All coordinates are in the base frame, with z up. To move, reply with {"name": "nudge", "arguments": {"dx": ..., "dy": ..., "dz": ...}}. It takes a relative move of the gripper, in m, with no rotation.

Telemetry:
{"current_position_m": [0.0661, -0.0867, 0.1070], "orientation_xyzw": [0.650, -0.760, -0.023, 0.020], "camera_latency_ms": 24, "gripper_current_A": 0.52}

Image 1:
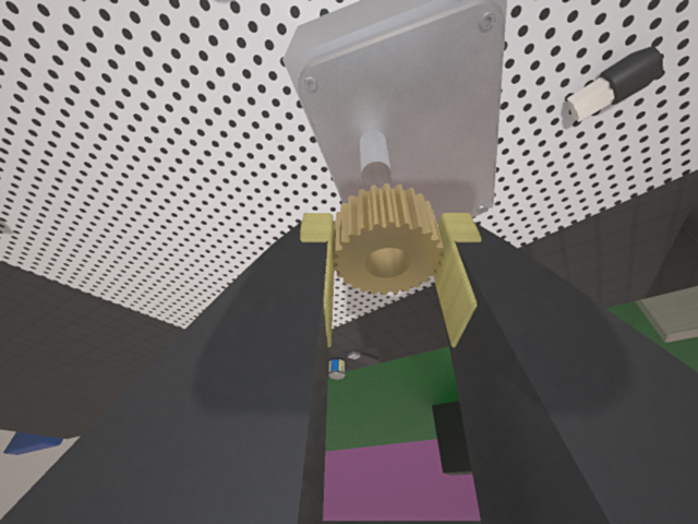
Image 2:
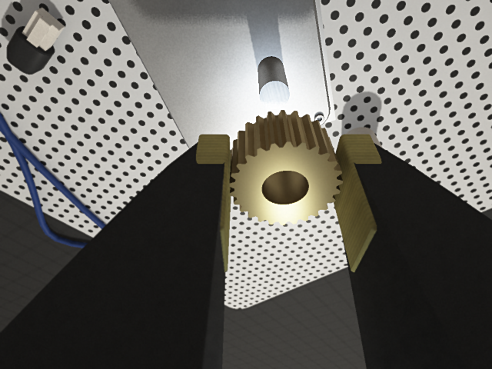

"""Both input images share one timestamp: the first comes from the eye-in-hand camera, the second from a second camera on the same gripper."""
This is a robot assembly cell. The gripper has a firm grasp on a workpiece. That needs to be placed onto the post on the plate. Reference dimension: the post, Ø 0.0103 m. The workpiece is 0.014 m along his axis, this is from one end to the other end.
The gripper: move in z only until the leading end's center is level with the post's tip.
{"name": "nudge", "arguments": {"dx": 0.0000, "dy": 0.0000, "dz": -0.0290}}
